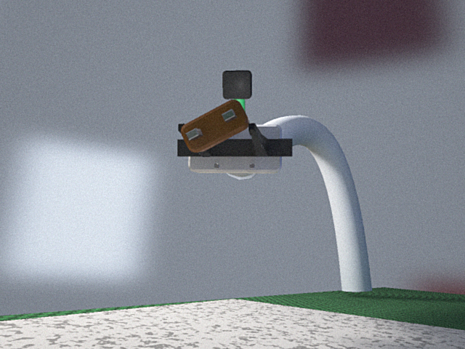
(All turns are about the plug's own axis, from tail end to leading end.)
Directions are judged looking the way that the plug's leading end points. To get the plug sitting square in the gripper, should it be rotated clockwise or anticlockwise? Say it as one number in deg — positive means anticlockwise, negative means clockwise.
27
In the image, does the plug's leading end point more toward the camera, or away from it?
Toward
